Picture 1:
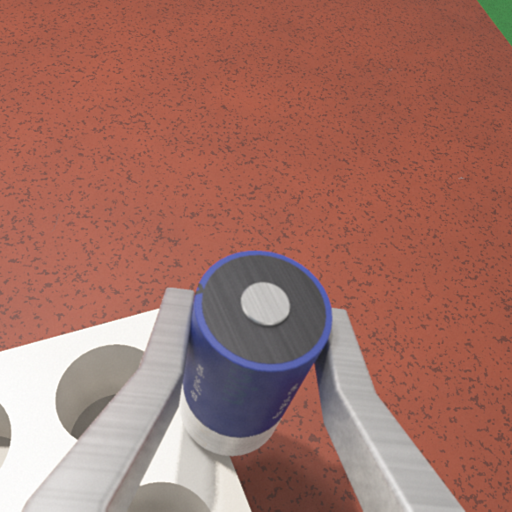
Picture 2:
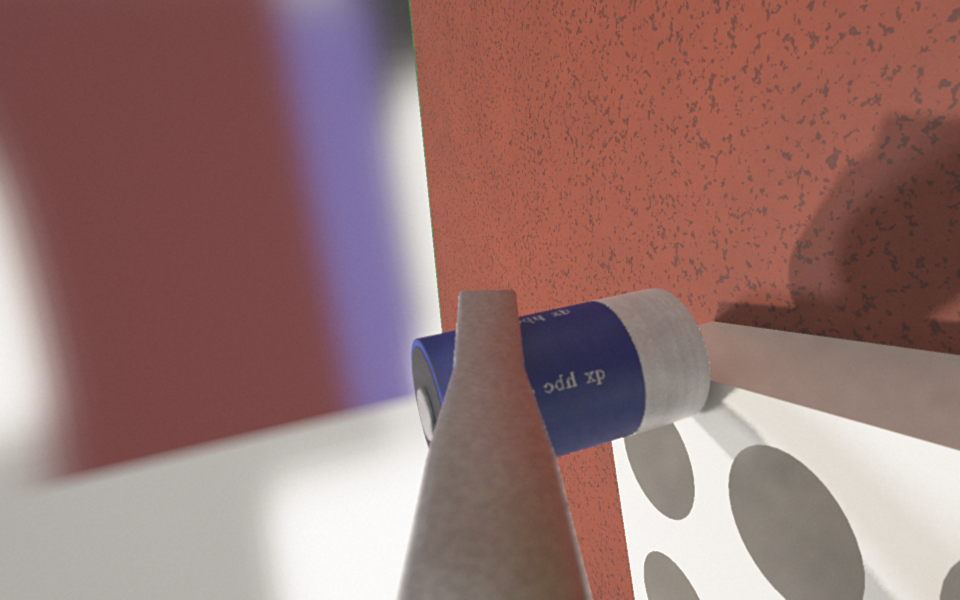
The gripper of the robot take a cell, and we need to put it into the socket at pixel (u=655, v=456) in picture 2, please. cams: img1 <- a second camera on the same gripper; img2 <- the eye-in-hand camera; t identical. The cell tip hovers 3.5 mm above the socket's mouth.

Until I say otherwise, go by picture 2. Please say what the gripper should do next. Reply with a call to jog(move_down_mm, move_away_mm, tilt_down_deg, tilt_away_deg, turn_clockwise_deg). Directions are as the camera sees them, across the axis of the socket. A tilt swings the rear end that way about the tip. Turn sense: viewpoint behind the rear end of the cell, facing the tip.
jog(25.0, 29.1, 0, 1, 0)
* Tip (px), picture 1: (230, 403)
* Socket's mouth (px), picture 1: (112, 392)
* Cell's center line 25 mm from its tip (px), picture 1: (241, 370)
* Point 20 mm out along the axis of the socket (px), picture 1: (109, 364)
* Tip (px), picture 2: (666, 352)
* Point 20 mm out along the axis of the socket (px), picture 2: (592, 475)
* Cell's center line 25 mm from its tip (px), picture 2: (576, 375)
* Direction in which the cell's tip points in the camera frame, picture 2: [0.94, -0.19, 0.30]
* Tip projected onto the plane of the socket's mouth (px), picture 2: (677, 349)
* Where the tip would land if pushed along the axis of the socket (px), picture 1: (228, 407)
